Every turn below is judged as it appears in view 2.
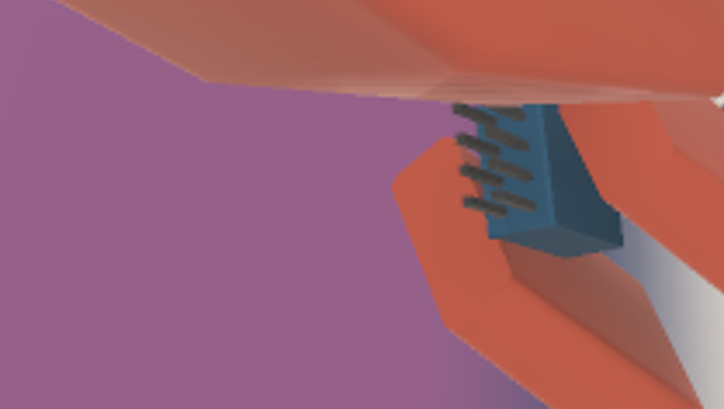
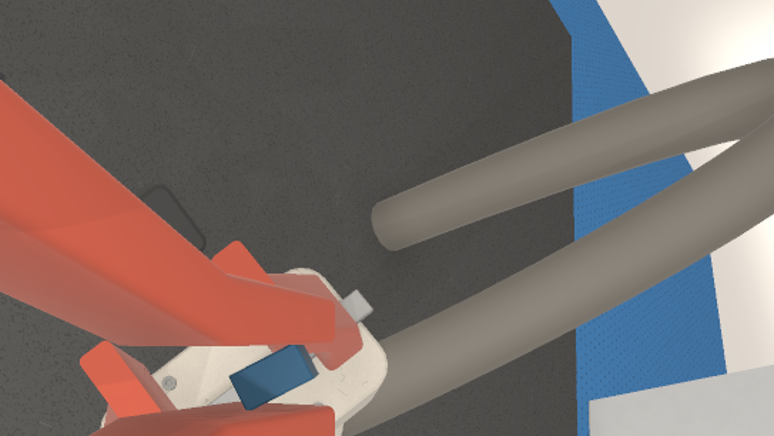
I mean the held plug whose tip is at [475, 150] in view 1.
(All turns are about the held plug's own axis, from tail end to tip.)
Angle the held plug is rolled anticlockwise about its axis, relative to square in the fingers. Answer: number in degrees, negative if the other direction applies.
27.3
